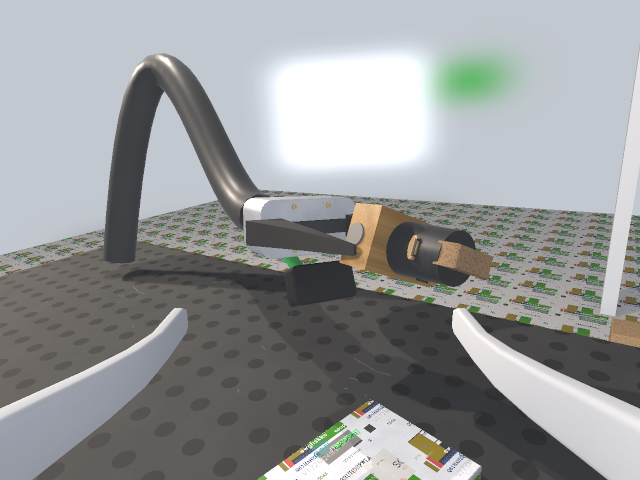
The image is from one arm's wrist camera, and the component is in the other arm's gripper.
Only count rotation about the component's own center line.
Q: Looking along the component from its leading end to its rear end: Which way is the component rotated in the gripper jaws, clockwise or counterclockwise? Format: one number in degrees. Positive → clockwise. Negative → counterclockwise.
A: 19
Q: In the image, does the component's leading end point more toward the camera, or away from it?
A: Toward
